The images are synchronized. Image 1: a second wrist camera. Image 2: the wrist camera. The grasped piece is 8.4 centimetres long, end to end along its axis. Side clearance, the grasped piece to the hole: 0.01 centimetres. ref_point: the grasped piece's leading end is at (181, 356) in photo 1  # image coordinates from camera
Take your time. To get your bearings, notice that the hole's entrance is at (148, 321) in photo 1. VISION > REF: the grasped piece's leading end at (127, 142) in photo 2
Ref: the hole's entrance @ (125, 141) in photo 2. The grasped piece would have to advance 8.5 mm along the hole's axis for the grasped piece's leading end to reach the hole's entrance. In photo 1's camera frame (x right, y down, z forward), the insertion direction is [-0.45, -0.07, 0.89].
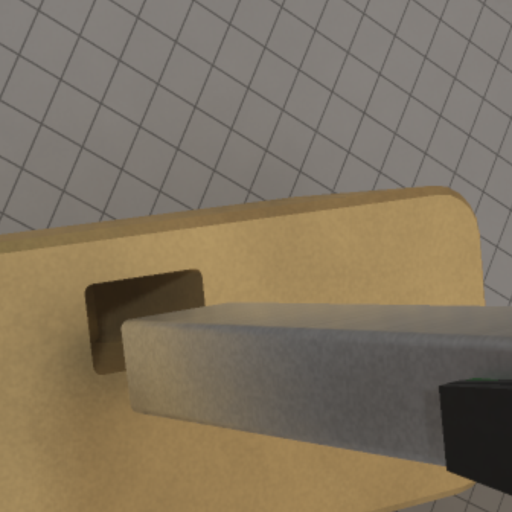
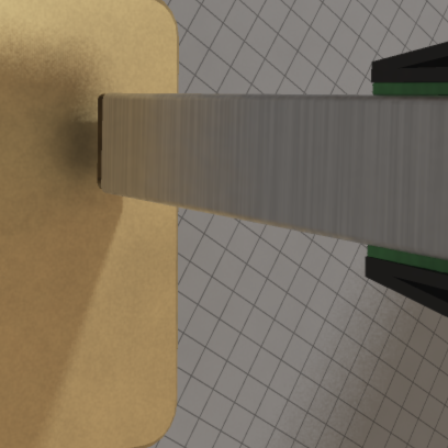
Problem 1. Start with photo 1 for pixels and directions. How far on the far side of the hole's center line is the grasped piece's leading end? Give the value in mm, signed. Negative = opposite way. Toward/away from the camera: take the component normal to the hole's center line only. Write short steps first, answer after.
Photo 1: tip at (181, 356), hole at (148, 321)
Photo 2: tip at (127, 142), hole at (125, 141)
Let g be the gap along the axis, d the offset away from photo 1's camera, and s the offset downward in photo 1
s ≈ 4.4 mm
In photo 1 it looks 4.9 mm out along the axis: 0.47 g + 0.88 d - 0.02 s = 4.9
In photo 2 it looks 0.4 mm out along the axis: 0.51 g - 0.18 d - 0.84 s = 0.4
Solving: g = 8.4 mm, d = 1.2 mm
Final answer: 1.2
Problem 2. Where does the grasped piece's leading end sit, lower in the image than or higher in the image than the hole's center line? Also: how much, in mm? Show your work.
Tip at (181, 356), hole at (148, 321)
Gap along the axis ≈ 8.5 mm
Pushed straight in, it lands at (152, 352)
Its miss has a component of 30.7 px toward the bottom of the picture
Scale that way ≈ 6.95 px/mm
Offset = 30.7 / 6.95 = 4.4 mm
Final answer: Lower, 4.4 mm
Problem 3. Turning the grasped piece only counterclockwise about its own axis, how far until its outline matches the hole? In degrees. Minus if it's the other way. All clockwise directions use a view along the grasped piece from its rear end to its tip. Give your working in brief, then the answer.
Across its tip, its midline runs from (177, 319) to (185, 392)
Matched to the hole, that would run from (177, 319) to (185, 392)
So it's rolled about 0°
Final answer: 0
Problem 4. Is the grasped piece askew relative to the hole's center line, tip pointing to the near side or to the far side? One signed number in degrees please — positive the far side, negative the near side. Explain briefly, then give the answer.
Tip at (181, 356)
50 mm back along its center line: (431, 378)
If it were straight, that would be at (419, 387)
The difference has a component of 10.5 px to the far side
At about 7.55 px/mm, that's 10.5 / 7.55 = 1.4 mm
Its rear end leans asin(1.4 / 50) = 2° that way, so its tip points to the near side
Final answer: -2
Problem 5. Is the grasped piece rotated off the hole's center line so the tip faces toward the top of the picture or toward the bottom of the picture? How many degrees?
Down, 1°
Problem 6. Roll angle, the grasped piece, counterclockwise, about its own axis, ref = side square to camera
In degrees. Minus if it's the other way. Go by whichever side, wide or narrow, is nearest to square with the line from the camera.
14
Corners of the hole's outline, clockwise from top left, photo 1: (83, 285), (201, 267), (210, 354), (94, 376)
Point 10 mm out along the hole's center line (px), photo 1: (183, 324)
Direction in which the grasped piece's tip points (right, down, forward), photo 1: [-0.48, -0.05, 0.88]
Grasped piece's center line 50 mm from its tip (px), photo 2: (308, 160)
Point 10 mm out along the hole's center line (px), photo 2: (151, 142)
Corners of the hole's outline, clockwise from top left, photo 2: (97, 93), (152, 94), (152, 187), (97, 189)
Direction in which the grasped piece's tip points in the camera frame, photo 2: [-0.48, -0.05, 0.88]
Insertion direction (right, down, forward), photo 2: [-0.47, -0.02, 0.89]
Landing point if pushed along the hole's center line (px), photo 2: (105, 141)
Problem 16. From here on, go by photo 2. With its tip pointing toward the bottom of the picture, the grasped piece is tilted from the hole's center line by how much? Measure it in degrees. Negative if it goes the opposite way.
-2
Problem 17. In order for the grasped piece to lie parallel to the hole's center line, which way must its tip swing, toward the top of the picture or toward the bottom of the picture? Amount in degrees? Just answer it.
Down, 2°
